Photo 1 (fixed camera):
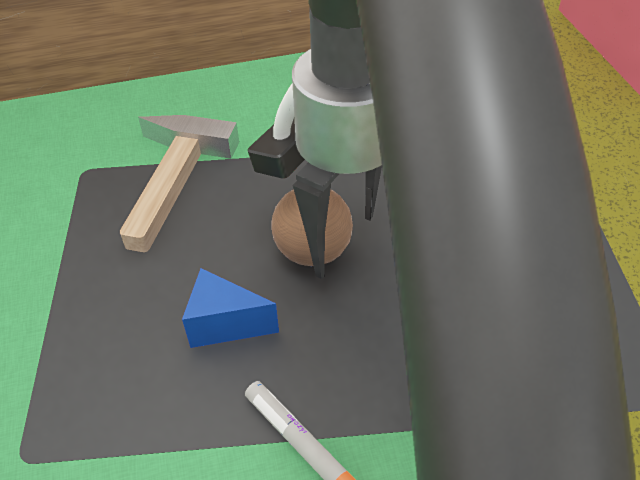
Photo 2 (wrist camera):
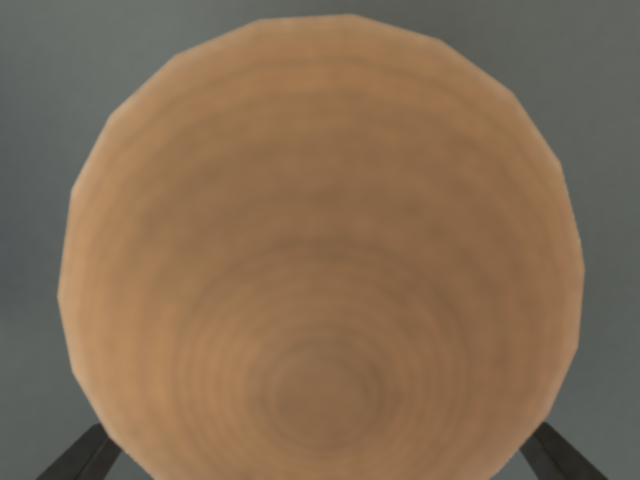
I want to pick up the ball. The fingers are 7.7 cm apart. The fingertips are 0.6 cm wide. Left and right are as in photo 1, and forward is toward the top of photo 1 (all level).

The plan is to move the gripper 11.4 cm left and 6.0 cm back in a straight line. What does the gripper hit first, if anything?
The ball
